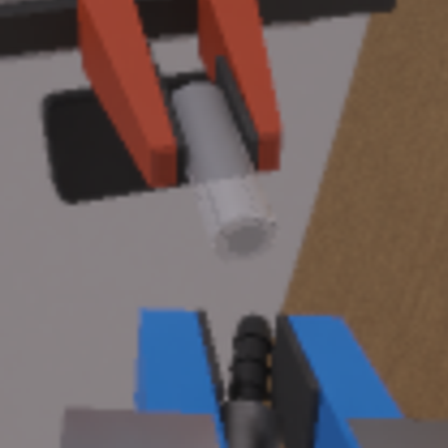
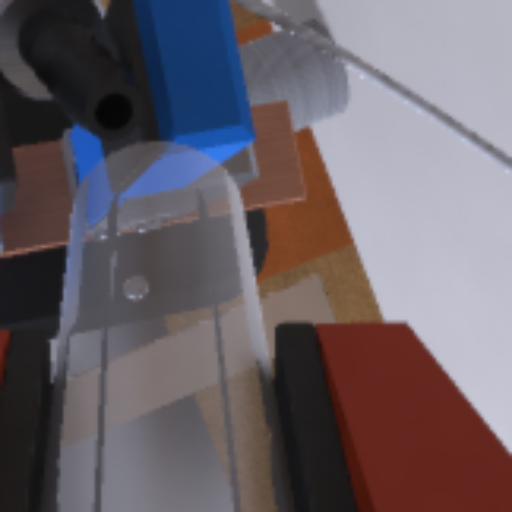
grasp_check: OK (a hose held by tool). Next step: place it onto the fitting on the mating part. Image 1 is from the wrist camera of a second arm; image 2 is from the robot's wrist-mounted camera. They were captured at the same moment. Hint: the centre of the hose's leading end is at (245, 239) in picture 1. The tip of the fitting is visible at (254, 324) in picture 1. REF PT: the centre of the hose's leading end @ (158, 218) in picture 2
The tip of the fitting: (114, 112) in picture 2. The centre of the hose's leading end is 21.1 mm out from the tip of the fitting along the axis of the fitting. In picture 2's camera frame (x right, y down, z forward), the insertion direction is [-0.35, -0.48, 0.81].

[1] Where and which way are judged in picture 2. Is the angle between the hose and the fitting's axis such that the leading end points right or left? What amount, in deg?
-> right, 19 degrees

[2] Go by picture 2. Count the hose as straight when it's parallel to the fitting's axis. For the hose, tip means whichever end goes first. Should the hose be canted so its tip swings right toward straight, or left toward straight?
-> Left
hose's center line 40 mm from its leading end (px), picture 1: (199, 114)
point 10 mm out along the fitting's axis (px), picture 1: (258, 284)
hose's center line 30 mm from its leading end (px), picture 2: (165, 464)
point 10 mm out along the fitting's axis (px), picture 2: (150, 152)
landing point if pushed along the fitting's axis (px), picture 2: (79, 121)
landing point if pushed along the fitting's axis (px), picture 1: (236, 321)
